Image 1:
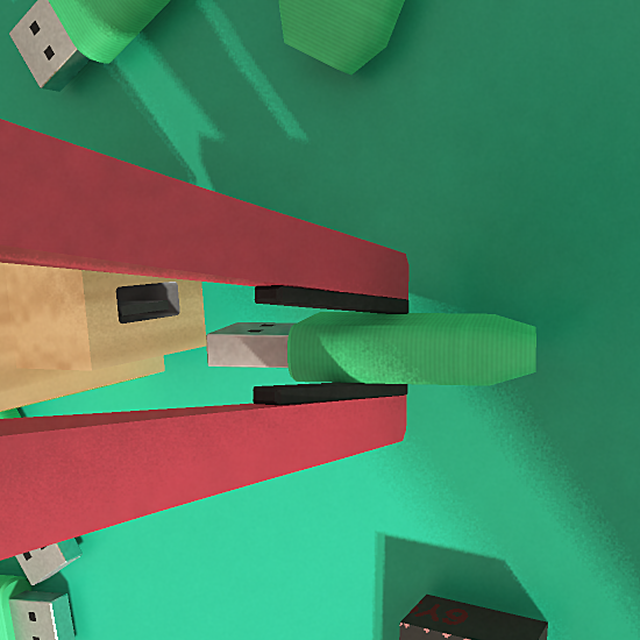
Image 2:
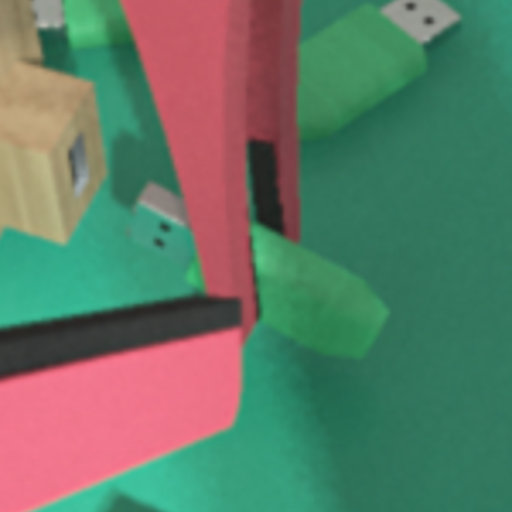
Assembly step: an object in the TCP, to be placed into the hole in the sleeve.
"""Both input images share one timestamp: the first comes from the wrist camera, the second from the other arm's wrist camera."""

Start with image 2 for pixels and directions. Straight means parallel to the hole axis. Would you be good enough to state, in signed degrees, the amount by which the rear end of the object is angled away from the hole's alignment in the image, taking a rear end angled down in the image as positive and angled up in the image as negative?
+11°
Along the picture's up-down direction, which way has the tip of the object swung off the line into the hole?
Upward
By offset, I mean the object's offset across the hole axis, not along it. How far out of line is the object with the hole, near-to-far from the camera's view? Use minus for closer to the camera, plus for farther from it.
-4.4 mm
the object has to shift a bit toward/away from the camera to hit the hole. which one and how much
away, 4.4 mm
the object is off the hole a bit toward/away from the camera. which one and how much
toward, 4.4 mm
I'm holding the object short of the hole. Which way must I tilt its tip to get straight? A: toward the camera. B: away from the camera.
B
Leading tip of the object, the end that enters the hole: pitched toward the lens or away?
Toward the lens
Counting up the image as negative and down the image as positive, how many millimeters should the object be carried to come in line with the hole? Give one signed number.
-4.1 mm
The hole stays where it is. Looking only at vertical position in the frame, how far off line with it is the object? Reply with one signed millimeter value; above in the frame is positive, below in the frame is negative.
-4.1 mm
